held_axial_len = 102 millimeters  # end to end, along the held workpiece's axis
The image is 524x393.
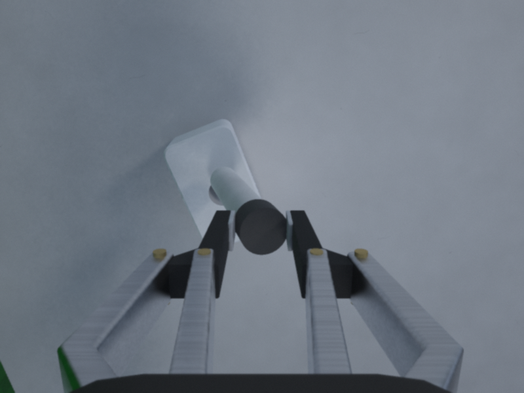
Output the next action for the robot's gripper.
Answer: Tilt the held workpiece's rear end 9° to the left, pivoting on its tip. Move the held workpiece 1.0 mm to the left and 13.2 mm toward the bottom of the picture. Then guide it straight in.
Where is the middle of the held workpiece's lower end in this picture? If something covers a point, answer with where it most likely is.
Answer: x=223, y=179
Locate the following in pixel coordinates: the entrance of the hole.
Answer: x=222, y=192
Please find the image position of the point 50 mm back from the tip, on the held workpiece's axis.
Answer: x=239, y=199
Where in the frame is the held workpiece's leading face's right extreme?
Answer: x=235, y=179
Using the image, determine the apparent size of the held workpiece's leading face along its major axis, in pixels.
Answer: 25 px
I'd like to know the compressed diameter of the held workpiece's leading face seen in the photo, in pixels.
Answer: 24 px
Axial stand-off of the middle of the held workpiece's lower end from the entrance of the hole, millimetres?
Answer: Unclear at this size: roughly 0 to 24 mm. A closer look would settle it.
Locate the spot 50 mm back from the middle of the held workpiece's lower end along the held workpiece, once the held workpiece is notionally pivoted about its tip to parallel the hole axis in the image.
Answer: x=224, y=200
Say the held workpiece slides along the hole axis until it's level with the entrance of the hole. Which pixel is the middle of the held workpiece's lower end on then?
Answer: x=223, y=174
